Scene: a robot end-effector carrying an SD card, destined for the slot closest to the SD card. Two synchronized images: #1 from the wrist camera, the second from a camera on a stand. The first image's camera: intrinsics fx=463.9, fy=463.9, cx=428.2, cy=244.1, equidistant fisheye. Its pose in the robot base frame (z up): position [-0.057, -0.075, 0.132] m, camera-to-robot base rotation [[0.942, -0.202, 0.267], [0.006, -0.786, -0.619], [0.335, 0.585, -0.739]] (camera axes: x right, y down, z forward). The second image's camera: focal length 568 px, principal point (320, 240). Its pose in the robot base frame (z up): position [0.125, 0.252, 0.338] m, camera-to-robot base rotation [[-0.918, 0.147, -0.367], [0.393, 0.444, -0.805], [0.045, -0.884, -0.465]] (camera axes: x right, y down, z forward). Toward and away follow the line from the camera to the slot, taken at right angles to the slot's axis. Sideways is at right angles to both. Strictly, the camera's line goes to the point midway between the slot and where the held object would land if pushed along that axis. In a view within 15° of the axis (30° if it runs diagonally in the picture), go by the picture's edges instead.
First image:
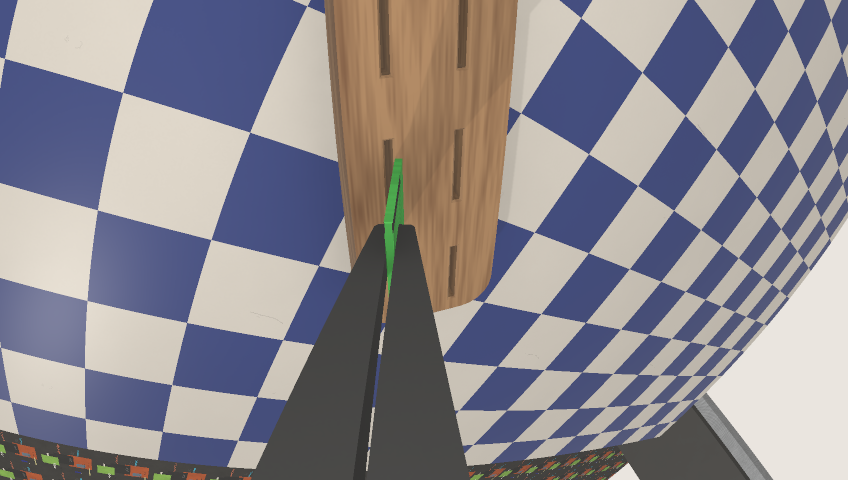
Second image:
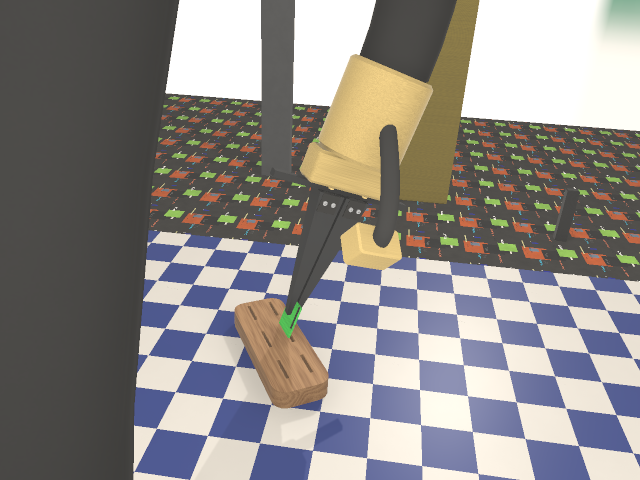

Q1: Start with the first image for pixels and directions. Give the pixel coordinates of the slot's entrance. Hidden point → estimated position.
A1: (390, 178)
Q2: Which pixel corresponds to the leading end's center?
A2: (399, 193)
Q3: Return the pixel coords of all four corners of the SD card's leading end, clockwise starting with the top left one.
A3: (395, 157), (402, 158), (404, 226), (397, 226)
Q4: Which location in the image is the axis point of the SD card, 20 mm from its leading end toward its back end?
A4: (394, 233)
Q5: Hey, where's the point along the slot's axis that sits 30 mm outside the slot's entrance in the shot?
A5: (424, 237)
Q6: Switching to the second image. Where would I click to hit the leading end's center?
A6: (284, 330)
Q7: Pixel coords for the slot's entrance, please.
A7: (288, 333)
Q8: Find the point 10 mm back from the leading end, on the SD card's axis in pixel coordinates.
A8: (287, 321)
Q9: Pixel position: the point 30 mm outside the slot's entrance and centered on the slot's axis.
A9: (289, 306)
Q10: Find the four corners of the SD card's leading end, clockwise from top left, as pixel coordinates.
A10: (278, 322), (280, 323), (289, 338), (287, 337)
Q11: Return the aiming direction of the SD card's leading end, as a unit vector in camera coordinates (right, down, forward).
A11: [-0.37, 0.88, 0.31]
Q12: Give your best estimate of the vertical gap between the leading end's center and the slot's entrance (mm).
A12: 0.5
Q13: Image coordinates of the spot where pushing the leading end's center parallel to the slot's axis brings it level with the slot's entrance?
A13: (284, 330)
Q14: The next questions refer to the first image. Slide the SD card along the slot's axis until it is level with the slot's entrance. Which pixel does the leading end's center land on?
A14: (399, 192)
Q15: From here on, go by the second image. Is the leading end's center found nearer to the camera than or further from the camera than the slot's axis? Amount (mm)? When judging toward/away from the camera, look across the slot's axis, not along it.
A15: 4.2 mm further
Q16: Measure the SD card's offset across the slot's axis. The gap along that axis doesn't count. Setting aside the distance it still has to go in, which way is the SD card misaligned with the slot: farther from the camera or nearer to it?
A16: Farther
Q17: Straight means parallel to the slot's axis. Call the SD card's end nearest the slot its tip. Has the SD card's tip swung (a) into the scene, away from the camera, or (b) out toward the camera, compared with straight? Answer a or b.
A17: b
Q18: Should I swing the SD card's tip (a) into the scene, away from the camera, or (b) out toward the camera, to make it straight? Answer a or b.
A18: a
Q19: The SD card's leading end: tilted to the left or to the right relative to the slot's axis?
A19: left
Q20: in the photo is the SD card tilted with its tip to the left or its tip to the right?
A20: left
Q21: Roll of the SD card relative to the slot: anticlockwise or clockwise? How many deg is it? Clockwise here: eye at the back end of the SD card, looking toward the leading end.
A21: 0 degrees
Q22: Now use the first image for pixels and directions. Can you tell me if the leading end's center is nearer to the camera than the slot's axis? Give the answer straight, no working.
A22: no
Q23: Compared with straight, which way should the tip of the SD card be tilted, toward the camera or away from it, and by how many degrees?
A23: Toward the camera, 9°
